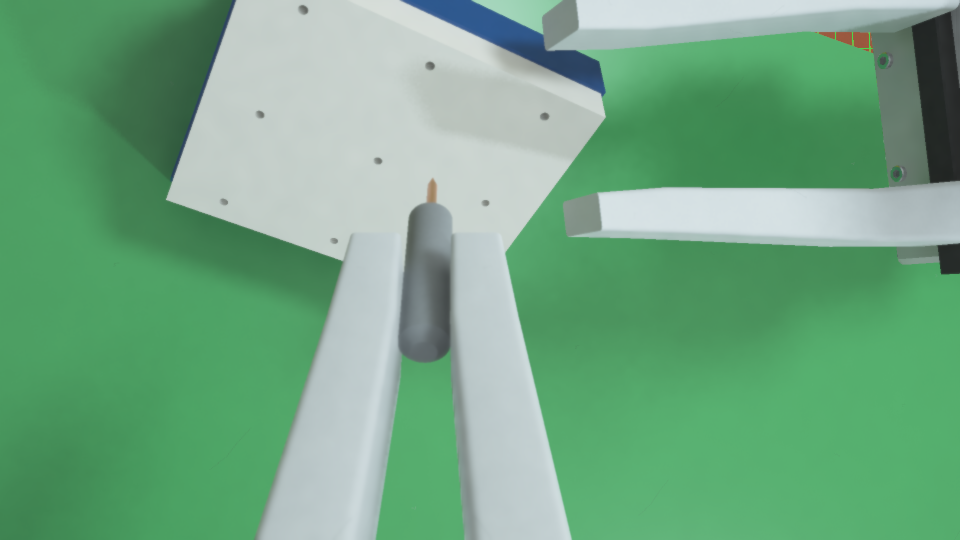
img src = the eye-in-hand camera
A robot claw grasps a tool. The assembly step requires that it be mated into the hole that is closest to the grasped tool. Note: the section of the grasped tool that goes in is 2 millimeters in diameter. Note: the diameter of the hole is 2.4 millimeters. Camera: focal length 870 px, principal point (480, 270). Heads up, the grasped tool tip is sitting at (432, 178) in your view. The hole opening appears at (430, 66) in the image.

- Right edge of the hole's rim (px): (435, 66)
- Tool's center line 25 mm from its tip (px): (428, 251)
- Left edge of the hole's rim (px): (424, 65)
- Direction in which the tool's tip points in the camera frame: [-0.01, -0.62, 0.79]
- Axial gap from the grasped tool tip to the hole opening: 42.8 mm
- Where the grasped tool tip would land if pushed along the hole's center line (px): (436, 65)
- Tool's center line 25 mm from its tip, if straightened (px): (429, 263)
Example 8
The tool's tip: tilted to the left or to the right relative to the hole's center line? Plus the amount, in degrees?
1 deg right
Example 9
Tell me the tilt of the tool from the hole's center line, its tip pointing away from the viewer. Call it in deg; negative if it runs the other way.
7
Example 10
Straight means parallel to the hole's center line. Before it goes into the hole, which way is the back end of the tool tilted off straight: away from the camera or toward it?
The back end is tilted 7° toward the camera.
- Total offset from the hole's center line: 1.6 mm
